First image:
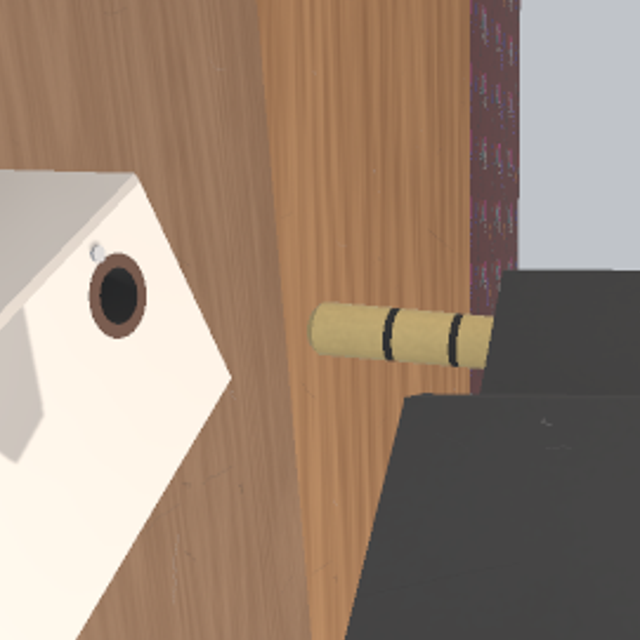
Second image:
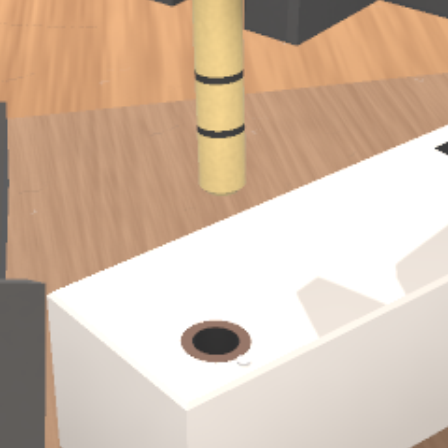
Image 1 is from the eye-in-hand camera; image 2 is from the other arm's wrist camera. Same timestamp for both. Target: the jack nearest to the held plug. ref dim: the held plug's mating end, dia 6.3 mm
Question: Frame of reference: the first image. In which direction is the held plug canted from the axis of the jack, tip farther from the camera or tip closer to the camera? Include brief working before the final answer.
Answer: If it were straight, the held plug would be seen about 67° from end-on
It's seen about 69° from end-on
Its tail end leans 69 - 67 = 2° farther from the camera, so its tip points closer to the camera
Answer: closer
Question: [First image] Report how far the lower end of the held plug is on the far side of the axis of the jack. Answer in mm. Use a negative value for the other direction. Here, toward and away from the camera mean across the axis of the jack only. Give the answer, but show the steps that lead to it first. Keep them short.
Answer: The first image: tip at [314, 327], jack at [119, 295]
The second image: tip at [222, 188], jack at [215, 341]
Let g be the gap along the axis, d the offset away from the first image's camera, and s the offset downward in the first image
s ≈ 3.1 mm
In the first image it looks 19.4 mm out along the axis: 0.83 g + 0.55 d - 0.01 s = 19.4
In the second image it looks 0.9 mm across the axis (right is positive): -1.0 d + 0.04 s = 0.9
Solving: g = 23.9 mm, d = -0.8 mm
Answer: -0.8
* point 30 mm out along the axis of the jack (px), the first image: [370, 303]
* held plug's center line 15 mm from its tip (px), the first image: [442, 338]
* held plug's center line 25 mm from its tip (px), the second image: [217, 12]
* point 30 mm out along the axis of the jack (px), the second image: [216, 159]
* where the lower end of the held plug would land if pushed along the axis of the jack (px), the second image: [221, 328]
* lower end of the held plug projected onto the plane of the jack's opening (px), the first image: [114, 321]
